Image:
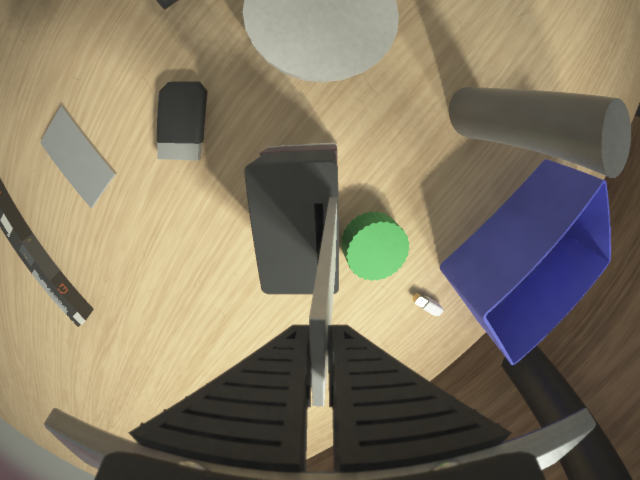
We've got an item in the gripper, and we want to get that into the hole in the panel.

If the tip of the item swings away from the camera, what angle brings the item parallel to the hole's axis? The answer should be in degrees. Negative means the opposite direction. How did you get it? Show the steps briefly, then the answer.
If it were straight, the item would be seen about 25° from end-on
It's seen about 27° from end-on
Its rear end leans 27 - 25 = 2° away from the camera, so its tip points towards the camera
So: +2

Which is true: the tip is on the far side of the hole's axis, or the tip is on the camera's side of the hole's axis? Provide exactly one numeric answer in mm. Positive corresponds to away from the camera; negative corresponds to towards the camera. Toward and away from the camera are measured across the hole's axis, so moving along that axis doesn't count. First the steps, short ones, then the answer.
Tip at [332, 235], hole at [320, 241]
Gap along the axis ≈ 2.0 mm
Pushed straight in, it lands at [332, 233]
Its miss has a component of 8.2 px towards the camera
Scale that way ≈ 1.84 px/mm
Offset = 8.2 / 1.84 = 4.5 mm
So: -4.5

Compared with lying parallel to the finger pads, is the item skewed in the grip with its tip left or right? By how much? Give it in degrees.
right, 5°

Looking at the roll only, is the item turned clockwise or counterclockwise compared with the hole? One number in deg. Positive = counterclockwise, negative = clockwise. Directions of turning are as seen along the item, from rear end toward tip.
-2

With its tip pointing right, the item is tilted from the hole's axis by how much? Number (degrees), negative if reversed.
+3

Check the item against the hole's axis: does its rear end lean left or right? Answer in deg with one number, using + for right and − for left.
-3

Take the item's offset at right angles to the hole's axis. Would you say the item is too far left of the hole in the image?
No

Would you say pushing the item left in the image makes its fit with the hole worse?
No
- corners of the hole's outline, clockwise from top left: [314, 203], [323, 203], [325, 274], [317, 274]
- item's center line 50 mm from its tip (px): [325, 303]
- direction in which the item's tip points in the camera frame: [0.09, -0.46, 0.88]
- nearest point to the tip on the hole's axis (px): [320, 243]
